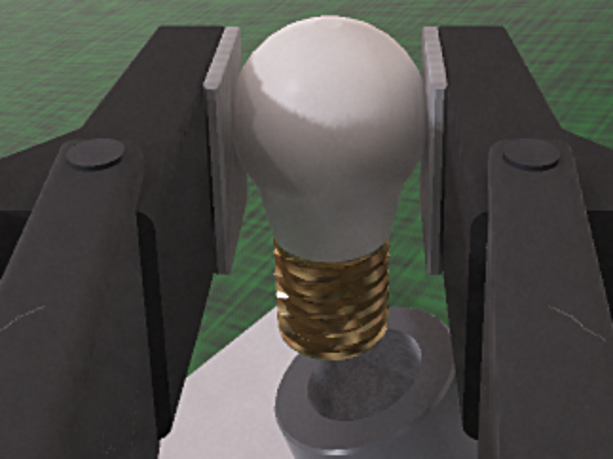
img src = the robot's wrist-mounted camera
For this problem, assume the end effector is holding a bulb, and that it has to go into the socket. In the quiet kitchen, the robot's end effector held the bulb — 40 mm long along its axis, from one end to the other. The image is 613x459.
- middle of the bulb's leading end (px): x=333, y=324
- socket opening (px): x=364, y=372
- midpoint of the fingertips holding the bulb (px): x=332, y=113
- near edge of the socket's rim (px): x=381, y=411
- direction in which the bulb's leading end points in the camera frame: [0.00, 0.94, 0.33]
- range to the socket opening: 12.9 cm
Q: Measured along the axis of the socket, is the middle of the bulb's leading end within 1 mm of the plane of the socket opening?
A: no
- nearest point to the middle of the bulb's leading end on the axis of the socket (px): x=342, y=322
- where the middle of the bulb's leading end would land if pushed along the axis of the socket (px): x=355, y=375
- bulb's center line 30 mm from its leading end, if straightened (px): x=242, y=118
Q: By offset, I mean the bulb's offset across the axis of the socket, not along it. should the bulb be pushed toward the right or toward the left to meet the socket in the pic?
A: toward the right
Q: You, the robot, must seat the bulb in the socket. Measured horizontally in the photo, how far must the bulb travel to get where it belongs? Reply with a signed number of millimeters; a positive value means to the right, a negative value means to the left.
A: +1.1 mm
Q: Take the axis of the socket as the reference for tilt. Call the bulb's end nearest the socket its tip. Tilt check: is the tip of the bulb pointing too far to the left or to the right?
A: left
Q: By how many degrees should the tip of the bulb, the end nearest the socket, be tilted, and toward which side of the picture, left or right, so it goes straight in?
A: 18.5° to the right
